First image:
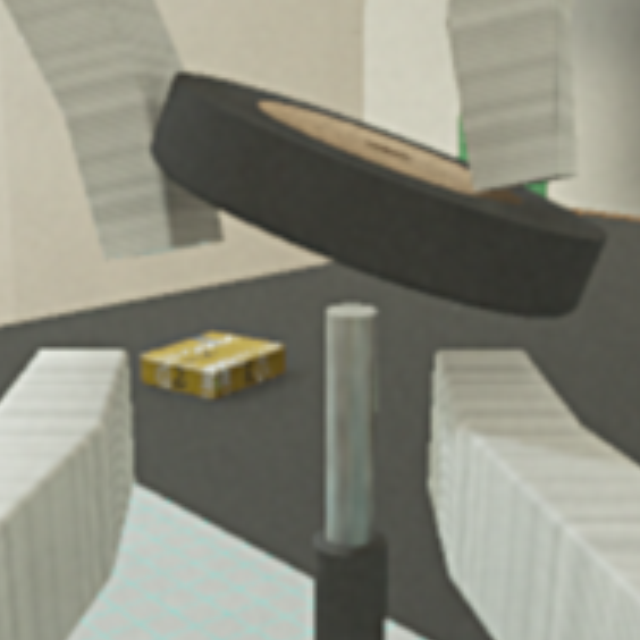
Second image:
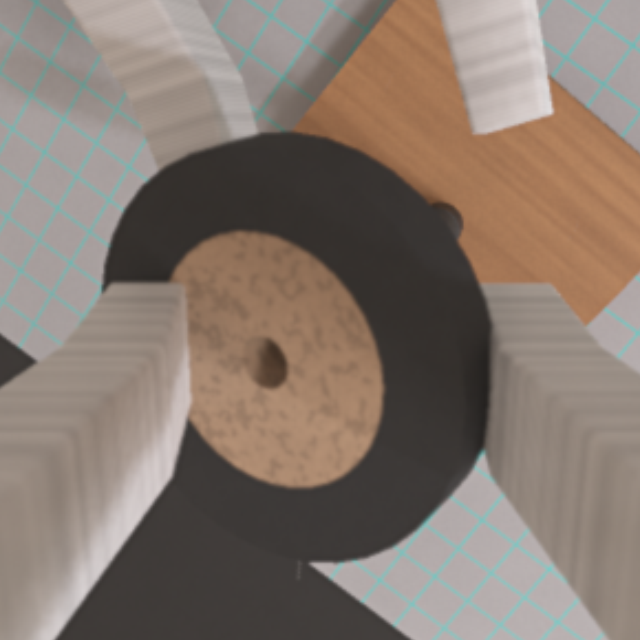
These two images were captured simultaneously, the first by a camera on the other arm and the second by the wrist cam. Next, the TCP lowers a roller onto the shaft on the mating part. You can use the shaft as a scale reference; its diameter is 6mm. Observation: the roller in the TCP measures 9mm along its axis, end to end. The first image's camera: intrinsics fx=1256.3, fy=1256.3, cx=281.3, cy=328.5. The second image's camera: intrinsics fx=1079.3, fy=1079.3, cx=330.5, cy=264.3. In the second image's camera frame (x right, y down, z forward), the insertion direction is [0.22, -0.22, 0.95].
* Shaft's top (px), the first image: (351, 310)
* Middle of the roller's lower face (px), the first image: (361, 228)
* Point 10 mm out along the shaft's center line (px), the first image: (351, 228)
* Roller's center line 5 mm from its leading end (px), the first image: (377, 186)
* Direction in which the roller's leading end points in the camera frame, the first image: [-0.34, 0.91, 0.25]
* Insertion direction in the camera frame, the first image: [0.01, 0.97, 0.25]
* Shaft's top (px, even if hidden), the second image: (350, 362)
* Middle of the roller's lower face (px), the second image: (308, 336)
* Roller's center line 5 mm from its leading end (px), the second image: (285, 350)
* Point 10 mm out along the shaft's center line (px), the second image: (334, 387)
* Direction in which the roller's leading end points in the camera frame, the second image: [0.53, -0.27, 0.80]
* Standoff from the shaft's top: 11 mm
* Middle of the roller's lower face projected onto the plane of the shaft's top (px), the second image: (329, 312)
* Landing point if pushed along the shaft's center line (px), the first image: (361, 325)

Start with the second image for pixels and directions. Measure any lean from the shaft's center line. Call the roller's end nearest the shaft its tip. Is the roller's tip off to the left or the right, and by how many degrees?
The right, 20°

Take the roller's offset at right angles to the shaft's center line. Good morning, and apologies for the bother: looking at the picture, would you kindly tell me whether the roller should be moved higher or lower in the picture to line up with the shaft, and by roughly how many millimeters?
Lower, by 7 mm

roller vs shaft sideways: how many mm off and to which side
3 mm, left

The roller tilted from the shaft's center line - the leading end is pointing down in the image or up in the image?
Up

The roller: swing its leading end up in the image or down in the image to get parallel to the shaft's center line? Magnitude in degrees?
Down, 5 deg

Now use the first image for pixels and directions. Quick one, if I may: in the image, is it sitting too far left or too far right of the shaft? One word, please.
right

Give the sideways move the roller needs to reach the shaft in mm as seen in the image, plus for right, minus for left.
-1 mm

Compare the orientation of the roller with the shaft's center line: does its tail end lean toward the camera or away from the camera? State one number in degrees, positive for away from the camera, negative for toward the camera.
0
